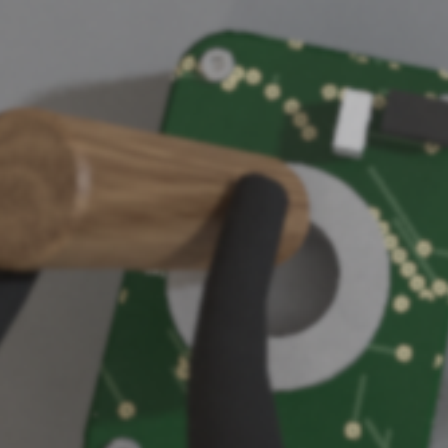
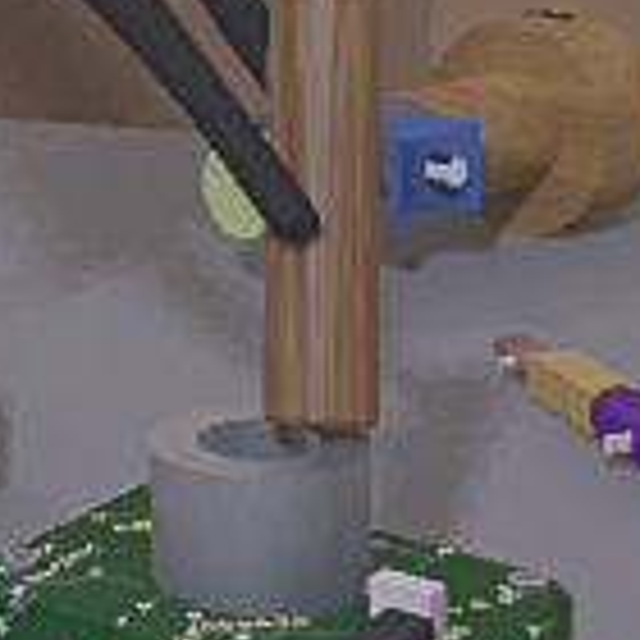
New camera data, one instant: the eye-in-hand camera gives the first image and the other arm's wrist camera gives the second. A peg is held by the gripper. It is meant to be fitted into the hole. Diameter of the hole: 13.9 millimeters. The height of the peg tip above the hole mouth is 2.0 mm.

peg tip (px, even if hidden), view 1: [259, 213]
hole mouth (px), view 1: [278, 274]
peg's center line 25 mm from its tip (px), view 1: [161, 202]
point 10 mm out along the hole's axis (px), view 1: [273, 266]
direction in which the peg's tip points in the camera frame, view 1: [0.27, 0.20, 0.94]
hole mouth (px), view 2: [257, 439]
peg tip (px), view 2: [319, 425]
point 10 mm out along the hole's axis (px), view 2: [255, 356]
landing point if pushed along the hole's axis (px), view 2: [320, 441]
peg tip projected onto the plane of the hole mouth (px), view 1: [260, 215]
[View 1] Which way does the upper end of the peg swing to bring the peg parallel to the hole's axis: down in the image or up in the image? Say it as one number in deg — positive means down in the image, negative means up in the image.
-4.2
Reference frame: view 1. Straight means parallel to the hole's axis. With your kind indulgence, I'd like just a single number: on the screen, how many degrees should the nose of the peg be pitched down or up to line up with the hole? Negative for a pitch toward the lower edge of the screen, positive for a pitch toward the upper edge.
-4.2°
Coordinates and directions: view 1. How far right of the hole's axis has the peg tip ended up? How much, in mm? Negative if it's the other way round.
-2.3
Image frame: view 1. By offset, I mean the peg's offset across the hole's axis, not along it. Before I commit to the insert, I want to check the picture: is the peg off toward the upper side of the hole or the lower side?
It's off toward the upper side in the picture.
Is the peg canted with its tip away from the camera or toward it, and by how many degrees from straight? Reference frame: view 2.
Tip toward the camera, 18.4°
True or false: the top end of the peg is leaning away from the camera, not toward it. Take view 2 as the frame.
True
